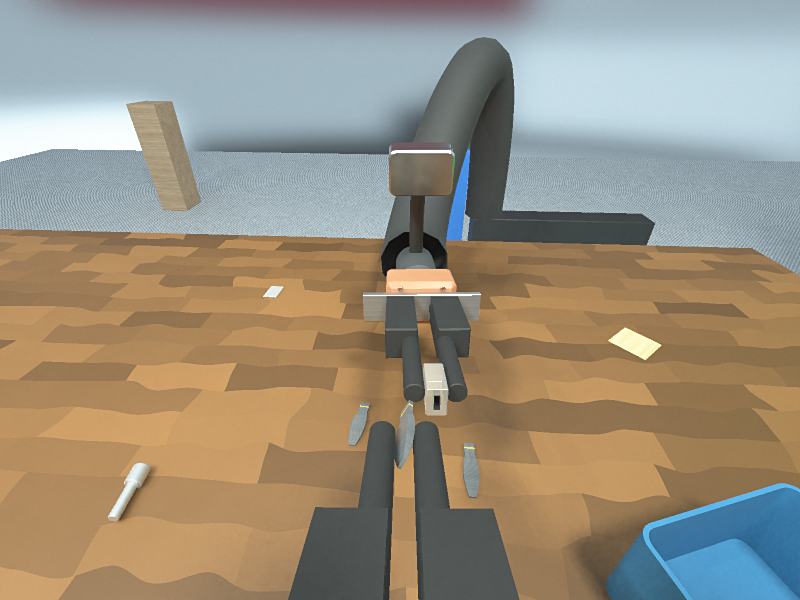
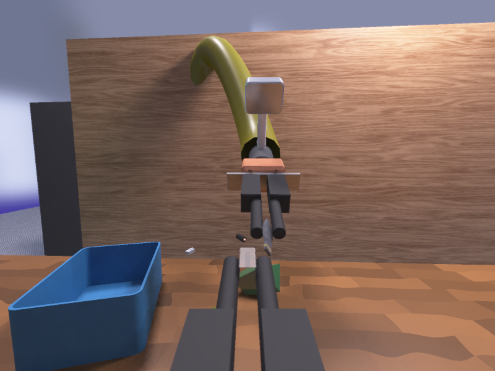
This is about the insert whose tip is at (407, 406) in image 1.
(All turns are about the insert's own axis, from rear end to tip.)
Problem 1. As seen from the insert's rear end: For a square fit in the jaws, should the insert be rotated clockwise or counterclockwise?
Counterclockwise
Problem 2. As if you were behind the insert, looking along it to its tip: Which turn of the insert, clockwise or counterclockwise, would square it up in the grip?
Counterclockwise
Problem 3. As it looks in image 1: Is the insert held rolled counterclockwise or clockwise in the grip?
Clockwise
